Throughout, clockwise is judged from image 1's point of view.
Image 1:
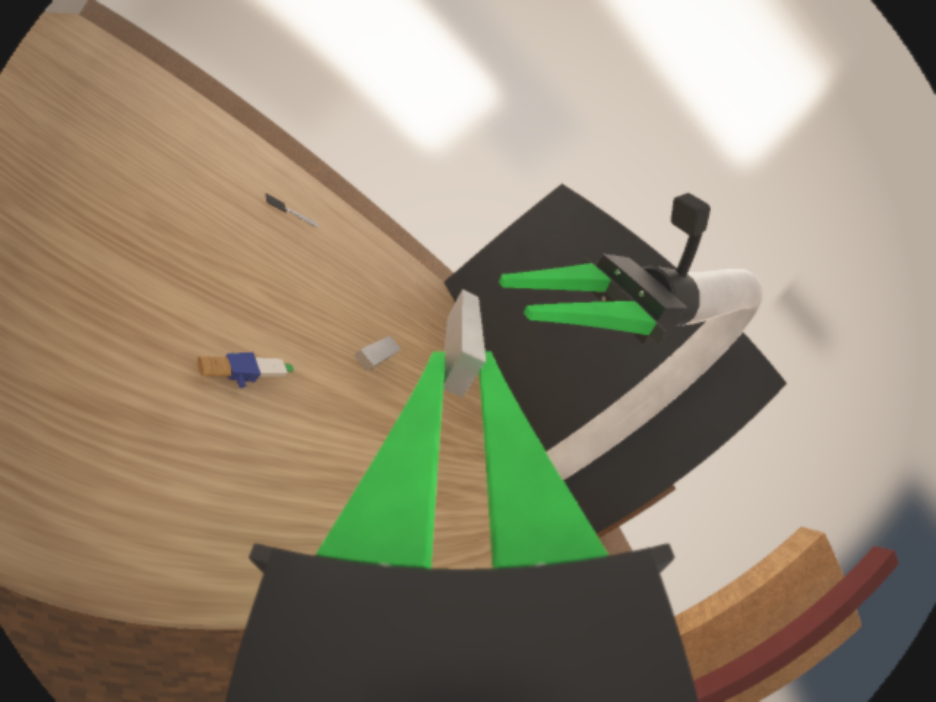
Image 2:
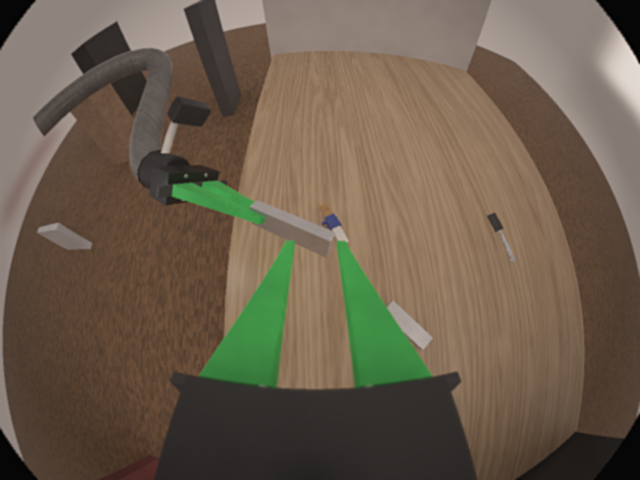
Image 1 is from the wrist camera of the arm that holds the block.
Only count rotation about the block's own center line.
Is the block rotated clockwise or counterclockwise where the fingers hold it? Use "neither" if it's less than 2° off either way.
Clockwise

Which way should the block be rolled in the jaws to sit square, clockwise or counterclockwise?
Counterclockwise
